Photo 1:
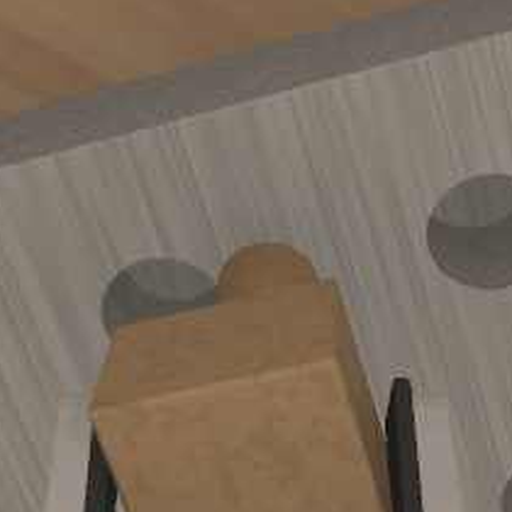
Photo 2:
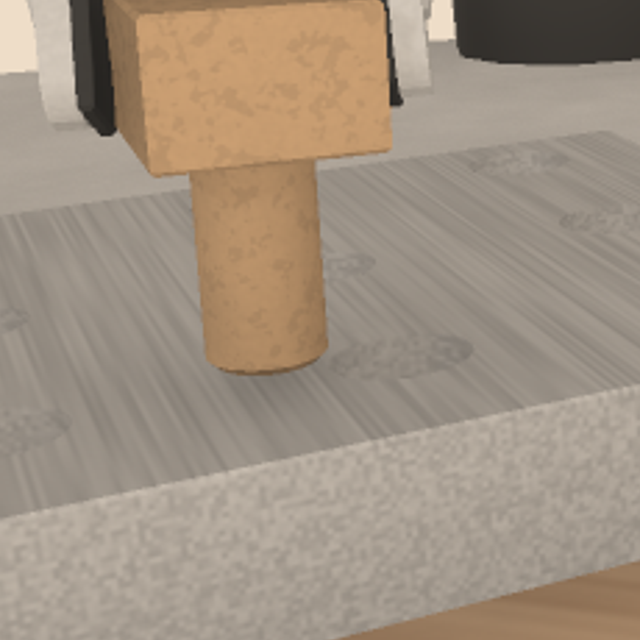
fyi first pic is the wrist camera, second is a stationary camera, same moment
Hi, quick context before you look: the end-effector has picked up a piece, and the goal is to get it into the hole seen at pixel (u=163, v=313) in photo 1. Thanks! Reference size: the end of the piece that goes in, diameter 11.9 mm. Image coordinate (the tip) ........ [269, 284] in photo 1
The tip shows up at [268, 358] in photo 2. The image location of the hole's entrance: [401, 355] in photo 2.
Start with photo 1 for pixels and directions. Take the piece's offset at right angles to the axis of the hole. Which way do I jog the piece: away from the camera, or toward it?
away
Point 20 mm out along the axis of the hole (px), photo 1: [145, 414]
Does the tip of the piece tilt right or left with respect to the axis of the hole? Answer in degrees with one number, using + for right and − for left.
2
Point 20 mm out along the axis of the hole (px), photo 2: [382, 173]
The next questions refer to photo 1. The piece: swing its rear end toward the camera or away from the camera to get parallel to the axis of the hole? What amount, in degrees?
Away, 1 deg
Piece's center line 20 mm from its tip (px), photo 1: [258, 380]
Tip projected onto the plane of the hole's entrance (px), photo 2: [271, 387]
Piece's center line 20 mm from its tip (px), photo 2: [252, 168]
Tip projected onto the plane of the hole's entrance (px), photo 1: [269, 271]
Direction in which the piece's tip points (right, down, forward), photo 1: [0.07, -0.34, 0.94]
